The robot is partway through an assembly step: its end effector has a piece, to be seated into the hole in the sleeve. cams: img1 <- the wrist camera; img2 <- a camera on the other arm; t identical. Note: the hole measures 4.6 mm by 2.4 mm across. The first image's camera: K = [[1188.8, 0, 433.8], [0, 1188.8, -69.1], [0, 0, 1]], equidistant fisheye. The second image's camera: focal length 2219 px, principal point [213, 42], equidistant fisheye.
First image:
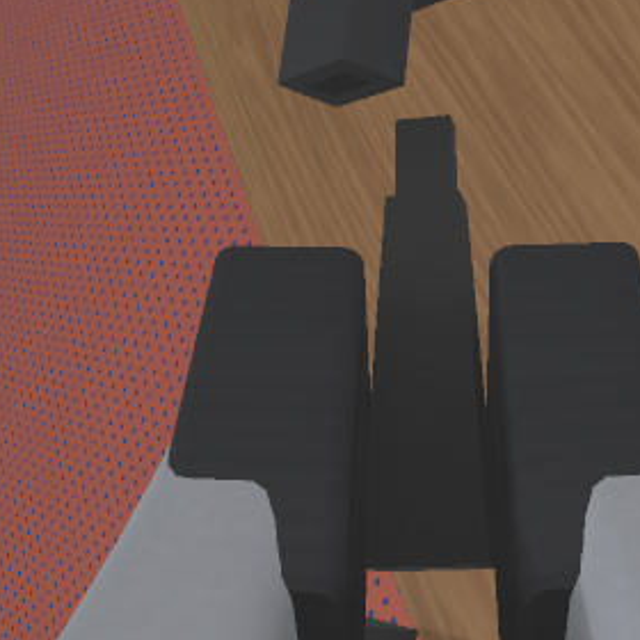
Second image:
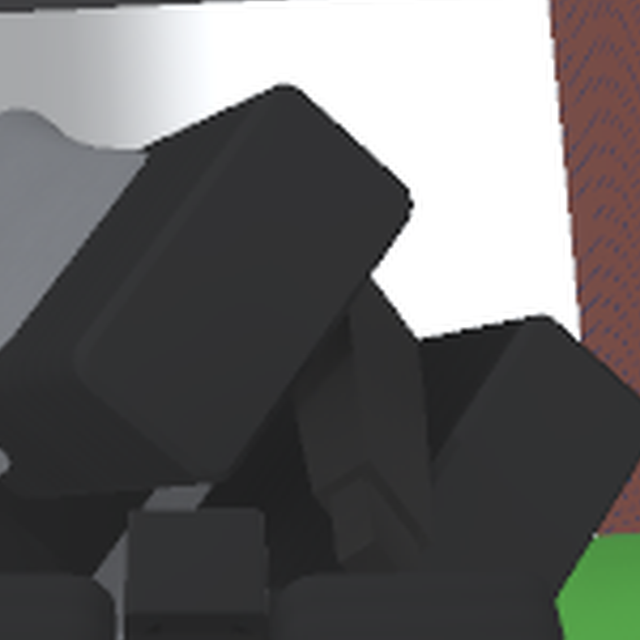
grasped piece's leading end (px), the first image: [425, 122]
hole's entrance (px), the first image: [339, 84]
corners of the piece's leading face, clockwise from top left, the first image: [395, 119], [451, 114], [455, 124], [400, 129]
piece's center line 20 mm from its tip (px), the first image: [428, 399]
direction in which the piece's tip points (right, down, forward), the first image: [-0.01, -0.83, 0.56]
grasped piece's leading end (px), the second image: [382, 584]
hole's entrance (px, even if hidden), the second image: [196, 586]
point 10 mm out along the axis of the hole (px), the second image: [195, 455]
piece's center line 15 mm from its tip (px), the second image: [361, 433]
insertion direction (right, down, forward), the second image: [0.01, 0.37, -0.93]
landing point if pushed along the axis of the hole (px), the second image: [383, 590]
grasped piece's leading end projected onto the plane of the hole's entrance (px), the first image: [426, 116]

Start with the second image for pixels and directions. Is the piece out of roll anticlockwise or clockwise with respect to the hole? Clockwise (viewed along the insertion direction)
clockwise

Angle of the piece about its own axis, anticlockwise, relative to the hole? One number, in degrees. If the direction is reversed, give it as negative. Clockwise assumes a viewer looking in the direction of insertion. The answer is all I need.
-36

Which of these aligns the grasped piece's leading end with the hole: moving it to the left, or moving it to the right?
left

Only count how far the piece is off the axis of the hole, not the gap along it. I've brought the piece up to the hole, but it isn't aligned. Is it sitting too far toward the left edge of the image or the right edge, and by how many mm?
The right edge, 7.6 mm

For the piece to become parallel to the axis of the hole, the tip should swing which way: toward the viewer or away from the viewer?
away

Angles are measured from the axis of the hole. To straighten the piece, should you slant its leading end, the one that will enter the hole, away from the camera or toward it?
away

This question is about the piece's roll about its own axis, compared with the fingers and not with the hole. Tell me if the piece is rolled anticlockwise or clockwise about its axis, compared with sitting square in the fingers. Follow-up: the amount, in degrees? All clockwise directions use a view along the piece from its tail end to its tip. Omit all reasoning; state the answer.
anticlockwise, 12 degrees

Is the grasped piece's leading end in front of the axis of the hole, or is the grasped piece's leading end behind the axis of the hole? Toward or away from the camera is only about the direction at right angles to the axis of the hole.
behind

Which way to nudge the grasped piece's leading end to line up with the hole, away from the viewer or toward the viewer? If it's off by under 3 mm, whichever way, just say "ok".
ok

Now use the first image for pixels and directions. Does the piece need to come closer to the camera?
Yes.

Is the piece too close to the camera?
No.
